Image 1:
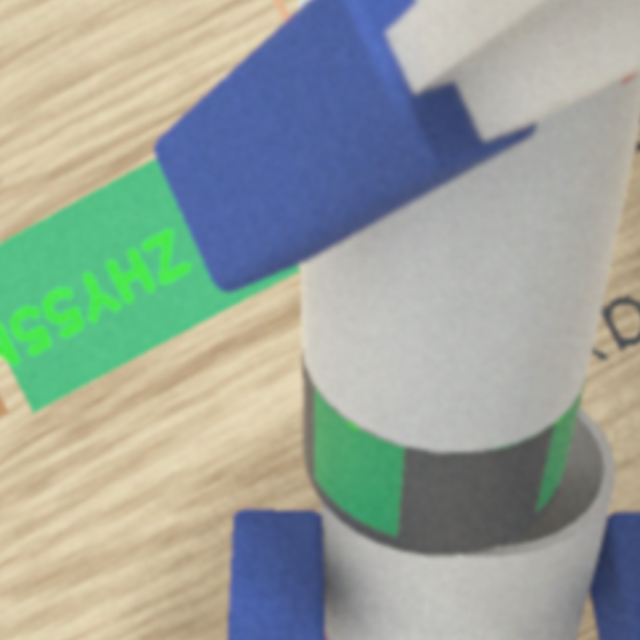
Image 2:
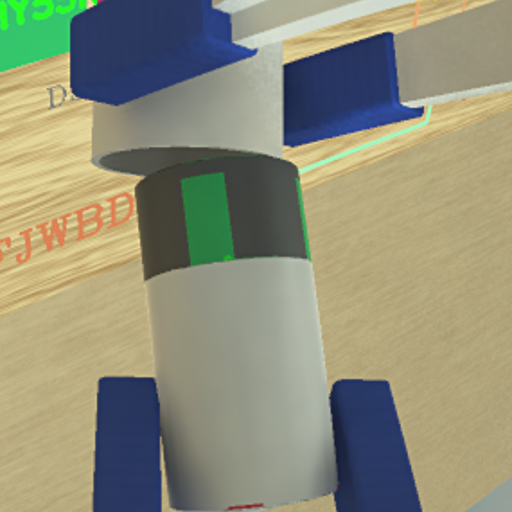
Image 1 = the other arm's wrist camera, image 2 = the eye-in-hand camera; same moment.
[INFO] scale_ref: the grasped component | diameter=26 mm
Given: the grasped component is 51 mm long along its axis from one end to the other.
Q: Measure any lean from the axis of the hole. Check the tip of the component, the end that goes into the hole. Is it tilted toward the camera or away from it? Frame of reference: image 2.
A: Away from it
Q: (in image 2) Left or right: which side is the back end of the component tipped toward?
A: Right
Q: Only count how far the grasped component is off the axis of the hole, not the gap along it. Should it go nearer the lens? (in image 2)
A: Yes
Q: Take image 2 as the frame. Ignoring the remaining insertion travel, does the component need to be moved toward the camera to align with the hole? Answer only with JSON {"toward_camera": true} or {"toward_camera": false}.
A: {"toward_camera": true}
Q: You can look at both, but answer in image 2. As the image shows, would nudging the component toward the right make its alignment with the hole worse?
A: Yes
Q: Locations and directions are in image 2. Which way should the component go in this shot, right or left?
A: It should go left.
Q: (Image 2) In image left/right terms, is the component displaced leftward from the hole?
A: No
